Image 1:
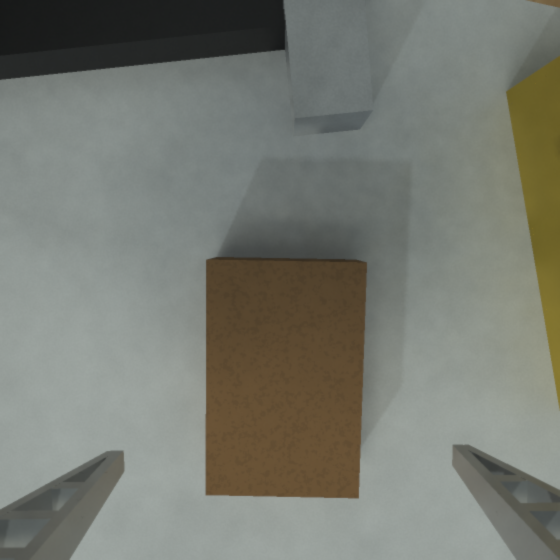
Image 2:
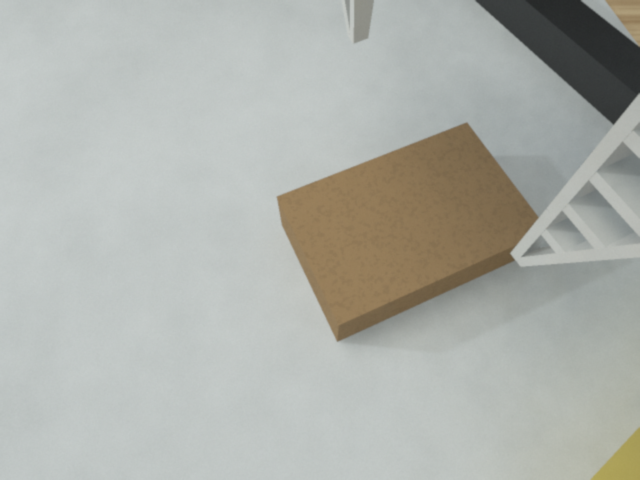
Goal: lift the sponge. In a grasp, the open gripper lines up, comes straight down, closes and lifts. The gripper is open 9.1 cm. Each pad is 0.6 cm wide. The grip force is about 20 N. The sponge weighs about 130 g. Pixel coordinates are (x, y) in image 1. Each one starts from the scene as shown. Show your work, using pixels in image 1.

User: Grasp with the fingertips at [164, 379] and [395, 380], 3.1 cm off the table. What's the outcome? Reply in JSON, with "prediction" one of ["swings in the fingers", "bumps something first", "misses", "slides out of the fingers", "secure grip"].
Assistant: Way in: clear.
Between the pads: nothing. They close 0.4 cm short of it.
Answer: {"prediction": "misses"}

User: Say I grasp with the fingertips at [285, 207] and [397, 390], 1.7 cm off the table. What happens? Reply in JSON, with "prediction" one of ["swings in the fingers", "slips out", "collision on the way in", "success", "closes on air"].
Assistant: Way in: clear.
The fingers overlap it by 1.0 cm from their tips.
They meet a corner or a slope.
That's too steep for friction to hold.
Answer: {"prediction": "slips out"}

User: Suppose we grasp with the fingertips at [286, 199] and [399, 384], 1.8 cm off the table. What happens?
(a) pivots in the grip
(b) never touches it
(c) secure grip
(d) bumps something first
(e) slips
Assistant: Way in: clear.
The fingers overlap it by 1.0 cm from their tips.
They meet a corner or a slope.
That's too steep for friction to hold.
Answer: e

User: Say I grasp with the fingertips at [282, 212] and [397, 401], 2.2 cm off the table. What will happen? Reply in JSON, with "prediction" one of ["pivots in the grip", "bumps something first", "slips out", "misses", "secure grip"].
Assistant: Way in: clear.
The fingers overlap it by 0.5 cm from their tips.
They meet a corner or a slope.
That's too steep for friction to hold.
Answer: {"prediction": "slips out"}

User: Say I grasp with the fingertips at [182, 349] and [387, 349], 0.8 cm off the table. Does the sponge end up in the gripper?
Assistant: Way in: clear.
The fingers overlap it by 2.0 cm from their tips.
Width at the pads: 6.2 cm
Once gripped, the pads press on it head-on.
Weight: about 130 g
Center of mass: [284, 371], 0.8 cm horizontally from the middle of where it's gripped
The pads can hold that.
Answer: Yes

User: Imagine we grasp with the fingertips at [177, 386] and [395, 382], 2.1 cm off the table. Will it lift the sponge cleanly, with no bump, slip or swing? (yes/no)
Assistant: Way in: clear.
The fingers overlap it by 0.7 cm from their tips.
Width at the pads: 6.2 cm
Once gripped, the pads press on it head-on.
Weight: about 130 g
Center of mass: [284, 371], 0.4 cm horizontally from the middle of where it's gripped
The pads can hold that.
Answer: yes
